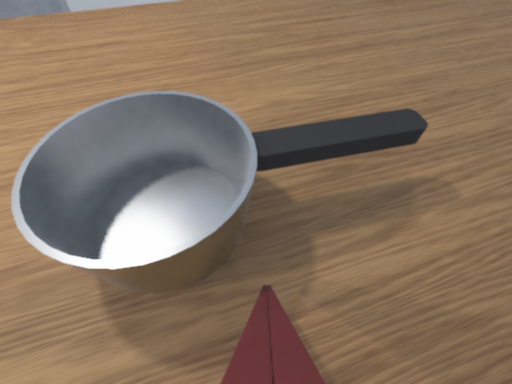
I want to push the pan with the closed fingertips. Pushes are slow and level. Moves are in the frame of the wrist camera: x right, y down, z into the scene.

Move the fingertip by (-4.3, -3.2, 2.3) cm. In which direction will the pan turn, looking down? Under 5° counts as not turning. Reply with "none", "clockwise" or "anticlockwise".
none

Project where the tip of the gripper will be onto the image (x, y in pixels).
(201, 229)
